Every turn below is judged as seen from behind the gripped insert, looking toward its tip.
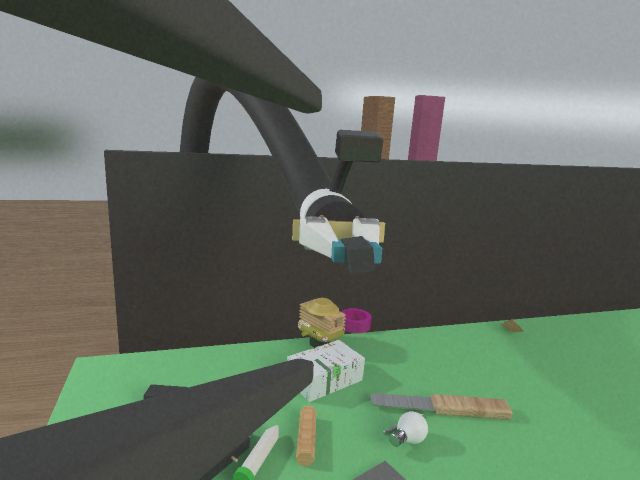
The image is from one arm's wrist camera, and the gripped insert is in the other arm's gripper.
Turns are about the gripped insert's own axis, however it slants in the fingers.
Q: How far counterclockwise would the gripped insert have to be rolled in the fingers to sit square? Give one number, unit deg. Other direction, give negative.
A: +9.7
